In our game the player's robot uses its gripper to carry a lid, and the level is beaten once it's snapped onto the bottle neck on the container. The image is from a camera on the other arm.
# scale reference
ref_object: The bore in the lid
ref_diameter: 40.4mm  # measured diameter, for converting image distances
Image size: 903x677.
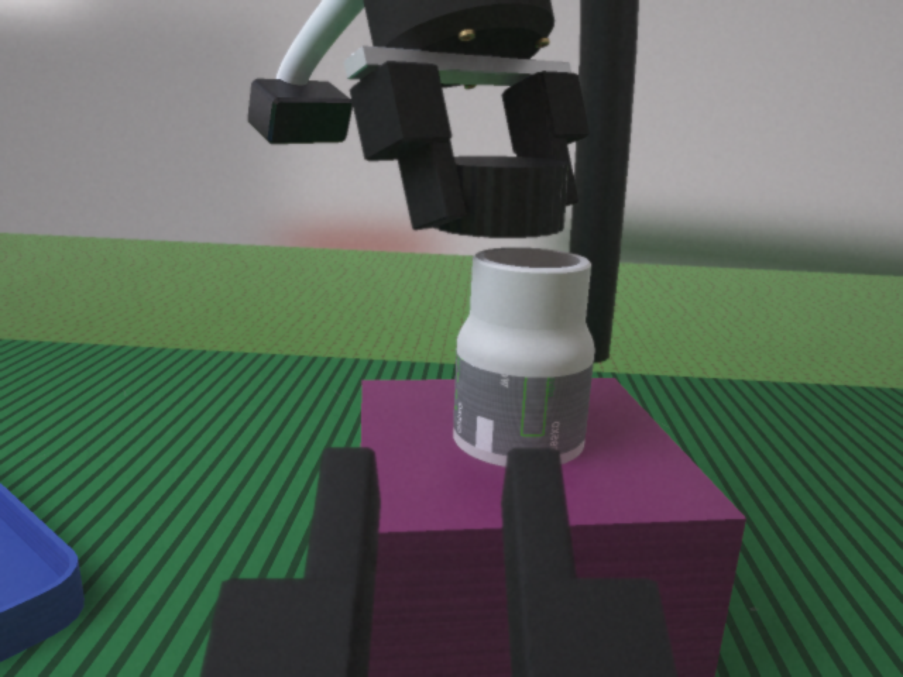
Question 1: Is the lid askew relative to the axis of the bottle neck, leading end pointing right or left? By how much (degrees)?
1.0 deg right
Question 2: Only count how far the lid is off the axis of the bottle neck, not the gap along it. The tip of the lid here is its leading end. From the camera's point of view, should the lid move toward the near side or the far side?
Toward the near side.
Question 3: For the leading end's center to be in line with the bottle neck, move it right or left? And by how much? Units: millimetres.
12.5 mm right
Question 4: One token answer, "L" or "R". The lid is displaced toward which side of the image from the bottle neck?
L
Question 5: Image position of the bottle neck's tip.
[531, 257]
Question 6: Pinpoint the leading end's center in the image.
[497, 225]
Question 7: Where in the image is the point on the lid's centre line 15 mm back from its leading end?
[498, 182]
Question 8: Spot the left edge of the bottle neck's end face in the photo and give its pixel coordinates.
[475, 254]
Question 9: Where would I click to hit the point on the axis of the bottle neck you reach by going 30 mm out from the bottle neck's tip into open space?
[538, 165]
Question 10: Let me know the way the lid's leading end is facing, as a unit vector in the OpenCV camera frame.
[-0.02, 0.94, 0.33]
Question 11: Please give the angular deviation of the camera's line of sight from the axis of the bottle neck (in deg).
79.1
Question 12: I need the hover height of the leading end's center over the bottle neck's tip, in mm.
8.2
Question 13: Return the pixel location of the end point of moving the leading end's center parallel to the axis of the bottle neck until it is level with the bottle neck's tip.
[495, 249]
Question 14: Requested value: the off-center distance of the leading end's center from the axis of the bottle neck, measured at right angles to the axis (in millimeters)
17.5
